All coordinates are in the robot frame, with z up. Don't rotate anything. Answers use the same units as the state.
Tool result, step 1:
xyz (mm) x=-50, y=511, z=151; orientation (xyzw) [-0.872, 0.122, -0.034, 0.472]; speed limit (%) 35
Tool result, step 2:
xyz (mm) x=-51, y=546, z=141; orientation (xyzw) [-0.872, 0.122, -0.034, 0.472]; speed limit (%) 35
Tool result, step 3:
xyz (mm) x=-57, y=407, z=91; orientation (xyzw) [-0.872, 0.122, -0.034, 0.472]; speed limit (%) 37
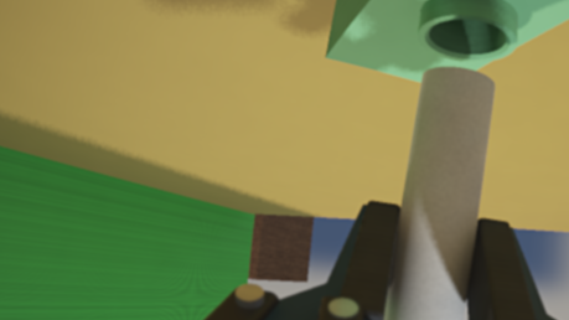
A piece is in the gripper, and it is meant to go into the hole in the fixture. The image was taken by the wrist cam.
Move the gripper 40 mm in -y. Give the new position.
x=-57, y=367, z=91
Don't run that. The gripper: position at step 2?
x=-51, y=546, z=141
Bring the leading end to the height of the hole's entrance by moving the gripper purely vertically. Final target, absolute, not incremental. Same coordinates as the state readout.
x=-57, y=407, z=79
